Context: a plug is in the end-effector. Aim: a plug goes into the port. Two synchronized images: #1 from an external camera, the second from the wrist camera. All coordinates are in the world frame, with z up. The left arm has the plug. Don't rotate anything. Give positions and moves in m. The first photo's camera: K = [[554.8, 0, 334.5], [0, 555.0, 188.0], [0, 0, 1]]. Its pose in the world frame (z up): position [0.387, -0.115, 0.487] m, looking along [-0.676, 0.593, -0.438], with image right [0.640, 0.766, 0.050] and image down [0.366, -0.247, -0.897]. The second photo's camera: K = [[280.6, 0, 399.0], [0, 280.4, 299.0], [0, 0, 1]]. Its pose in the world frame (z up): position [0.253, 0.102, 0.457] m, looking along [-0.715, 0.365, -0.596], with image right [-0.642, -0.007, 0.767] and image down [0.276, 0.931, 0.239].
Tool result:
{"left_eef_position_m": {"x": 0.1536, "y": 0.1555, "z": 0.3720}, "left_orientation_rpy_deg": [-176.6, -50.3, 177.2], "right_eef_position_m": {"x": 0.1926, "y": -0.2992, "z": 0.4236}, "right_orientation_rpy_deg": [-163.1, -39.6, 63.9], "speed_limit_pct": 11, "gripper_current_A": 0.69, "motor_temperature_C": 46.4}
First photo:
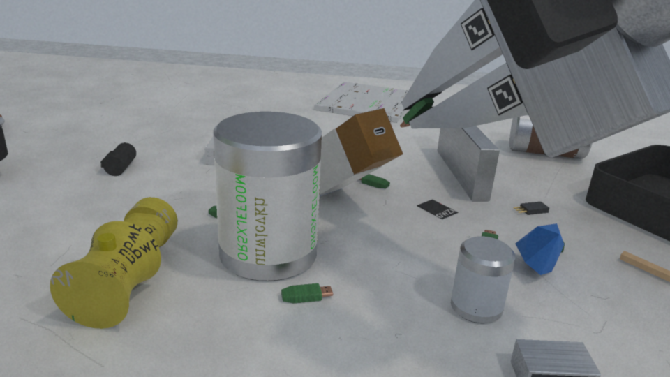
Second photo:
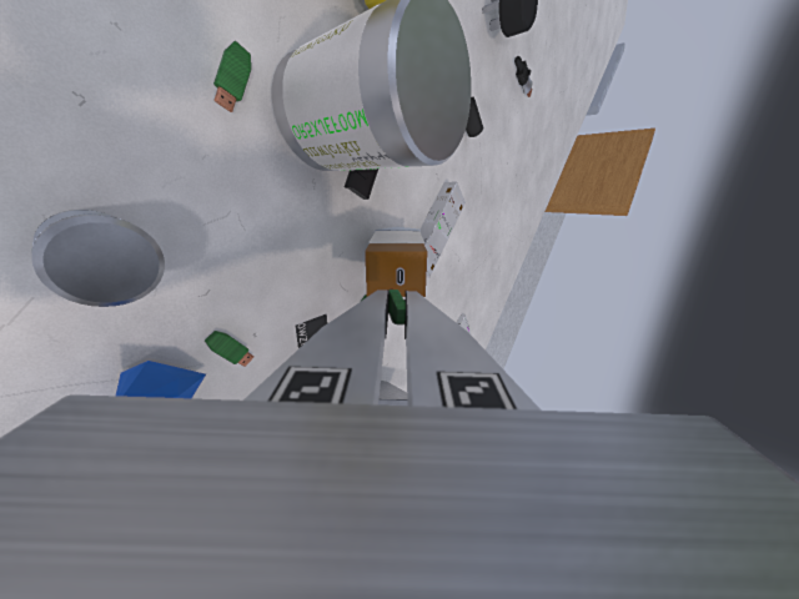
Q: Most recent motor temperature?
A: 46.4 C

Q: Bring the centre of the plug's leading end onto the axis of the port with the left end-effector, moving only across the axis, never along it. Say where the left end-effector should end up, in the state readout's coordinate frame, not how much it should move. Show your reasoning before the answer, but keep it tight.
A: Now at {"x": 0.1536, "y": 0.1555, "z": 0.3720}
Move by {"x": -0.0032, "y": -0.0047, "z": 0.0039}
x: 0.1536 - 0.0032 = 0.1504
y: 0.1555 - 0.0047 = 0.1508
z: 0.3720 + 0.0039 = 0.3759
Final answer: {"x": 0.1504, "y": 0.1508, "z": 0.3759}
